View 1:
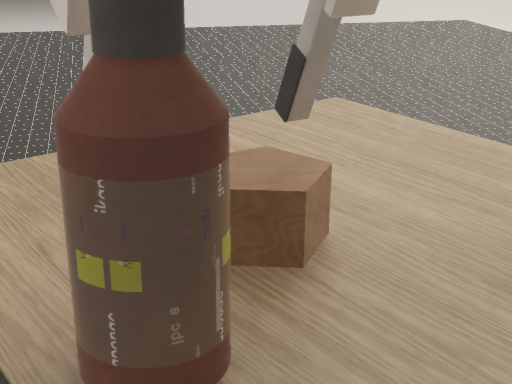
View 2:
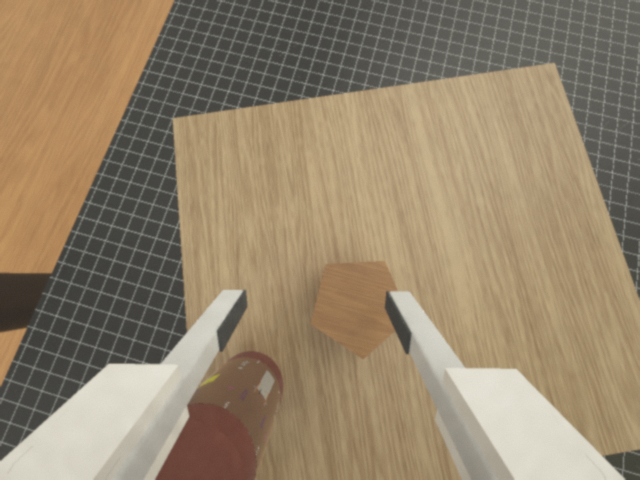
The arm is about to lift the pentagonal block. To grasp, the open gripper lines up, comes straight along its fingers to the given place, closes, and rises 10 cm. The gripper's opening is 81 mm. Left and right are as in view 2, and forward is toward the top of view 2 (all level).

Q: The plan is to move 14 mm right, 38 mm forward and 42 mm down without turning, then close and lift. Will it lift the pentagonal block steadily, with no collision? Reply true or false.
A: false
